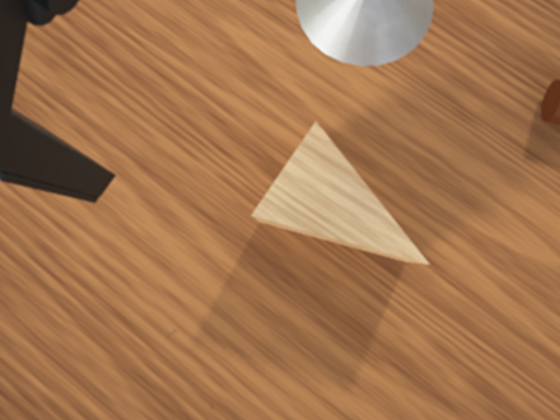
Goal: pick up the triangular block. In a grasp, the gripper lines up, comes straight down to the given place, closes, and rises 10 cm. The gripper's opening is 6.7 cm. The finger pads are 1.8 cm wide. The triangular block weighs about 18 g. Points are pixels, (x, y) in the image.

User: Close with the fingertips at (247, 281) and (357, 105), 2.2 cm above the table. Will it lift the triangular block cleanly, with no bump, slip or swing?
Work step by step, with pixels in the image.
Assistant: Way in: clear.
The fingers overlap it by 1.2 cm from their tips.
Width at the pads: 3.4 cm
Once gripped, the pads press on it head-on.
Weight: about 18 g
Center of mass: (328, 203), 1.1 cm horizontally from the middle of where it's gripped
The pads can hold that.
Answer: Yes.
